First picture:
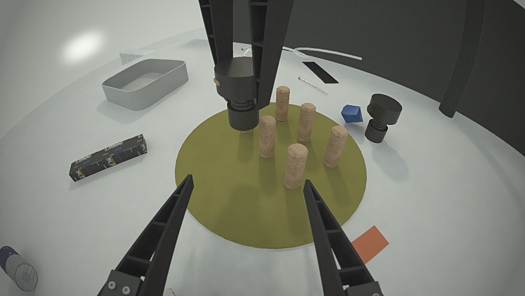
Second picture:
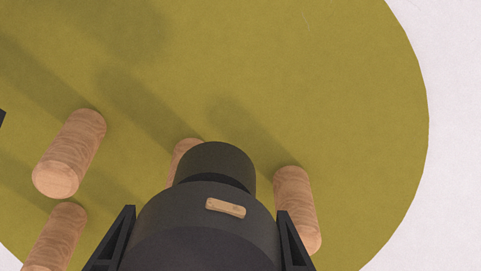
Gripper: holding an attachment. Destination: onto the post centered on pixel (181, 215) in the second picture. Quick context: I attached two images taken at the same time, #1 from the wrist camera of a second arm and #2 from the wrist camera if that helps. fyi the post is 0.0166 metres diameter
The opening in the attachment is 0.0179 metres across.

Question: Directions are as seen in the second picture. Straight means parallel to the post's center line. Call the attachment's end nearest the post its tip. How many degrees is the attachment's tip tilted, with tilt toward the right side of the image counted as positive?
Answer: 2°
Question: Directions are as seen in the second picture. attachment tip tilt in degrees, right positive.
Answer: 2
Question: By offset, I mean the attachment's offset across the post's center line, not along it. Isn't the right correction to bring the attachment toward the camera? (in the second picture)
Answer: No
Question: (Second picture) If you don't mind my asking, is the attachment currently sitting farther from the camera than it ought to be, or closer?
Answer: closer
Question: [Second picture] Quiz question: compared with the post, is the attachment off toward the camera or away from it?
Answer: Toward it
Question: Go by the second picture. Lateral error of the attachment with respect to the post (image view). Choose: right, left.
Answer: Right
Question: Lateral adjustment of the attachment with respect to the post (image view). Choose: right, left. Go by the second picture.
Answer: Left
